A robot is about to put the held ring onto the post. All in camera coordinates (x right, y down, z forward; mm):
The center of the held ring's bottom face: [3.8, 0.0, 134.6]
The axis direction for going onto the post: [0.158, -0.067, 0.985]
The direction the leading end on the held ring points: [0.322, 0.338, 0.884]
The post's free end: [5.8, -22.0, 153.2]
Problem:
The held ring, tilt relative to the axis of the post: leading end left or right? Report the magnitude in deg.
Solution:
right, 11 degrees
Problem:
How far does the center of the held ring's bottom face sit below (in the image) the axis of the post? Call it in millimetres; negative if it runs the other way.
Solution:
21
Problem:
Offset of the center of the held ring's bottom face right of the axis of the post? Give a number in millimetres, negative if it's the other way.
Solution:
1
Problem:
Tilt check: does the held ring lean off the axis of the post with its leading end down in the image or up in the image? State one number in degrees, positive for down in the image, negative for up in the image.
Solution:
23
